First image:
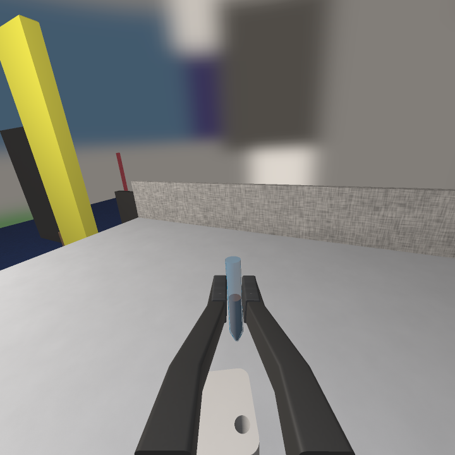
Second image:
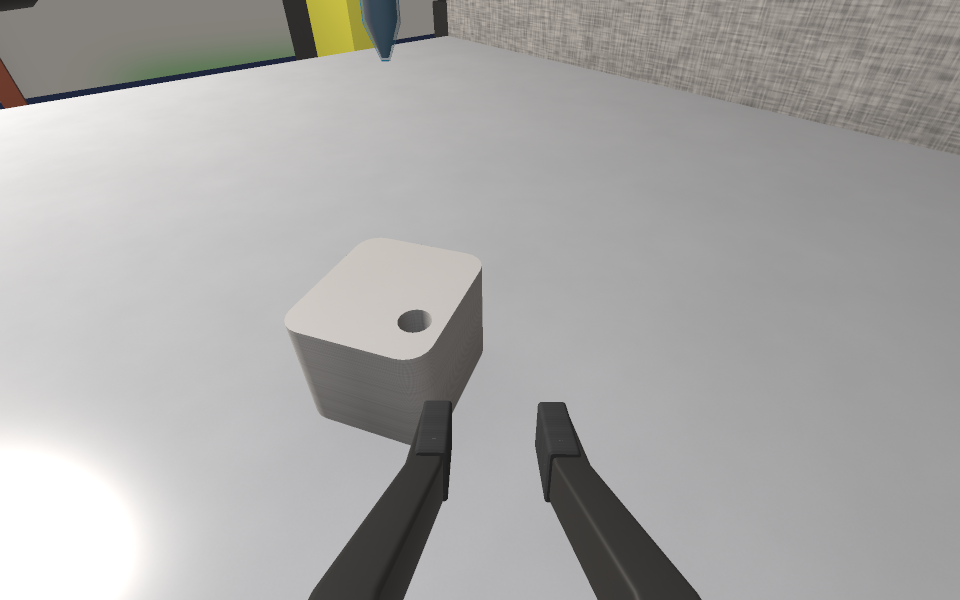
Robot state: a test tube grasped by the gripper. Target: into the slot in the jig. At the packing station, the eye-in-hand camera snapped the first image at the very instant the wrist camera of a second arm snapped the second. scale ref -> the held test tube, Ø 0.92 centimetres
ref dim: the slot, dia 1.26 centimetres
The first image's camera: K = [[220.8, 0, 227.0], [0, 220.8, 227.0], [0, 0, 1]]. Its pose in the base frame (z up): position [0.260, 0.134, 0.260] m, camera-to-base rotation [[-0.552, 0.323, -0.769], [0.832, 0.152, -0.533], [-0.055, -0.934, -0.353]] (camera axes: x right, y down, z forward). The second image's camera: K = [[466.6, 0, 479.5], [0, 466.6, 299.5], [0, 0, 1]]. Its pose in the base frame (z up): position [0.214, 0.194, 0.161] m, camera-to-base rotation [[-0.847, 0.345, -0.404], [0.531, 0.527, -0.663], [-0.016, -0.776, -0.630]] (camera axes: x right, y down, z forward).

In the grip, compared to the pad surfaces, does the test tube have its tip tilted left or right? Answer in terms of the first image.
right

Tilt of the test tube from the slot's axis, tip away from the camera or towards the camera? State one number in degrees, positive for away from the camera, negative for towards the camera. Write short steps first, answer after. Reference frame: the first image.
If it were straight, the test tube would be seen about 42° from end-on
It's seen about 45° from end-on
Its rear end leans 45 - 42 = 3° away from the camera, so its tip points towards the camera
Final answer: -3
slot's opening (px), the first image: (242, 424)
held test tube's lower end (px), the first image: (236, 340)
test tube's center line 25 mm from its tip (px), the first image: (235, 309)
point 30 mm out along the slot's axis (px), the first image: (241, 399)
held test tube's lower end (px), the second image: (385, 60)
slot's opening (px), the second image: (414, 320)
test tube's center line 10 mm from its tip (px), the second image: (380, 14)
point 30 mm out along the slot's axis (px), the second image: (405, 251)
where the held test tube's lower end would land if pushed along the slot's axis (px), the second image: (418, 313)
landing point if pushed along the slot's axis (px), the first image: (241, 418)
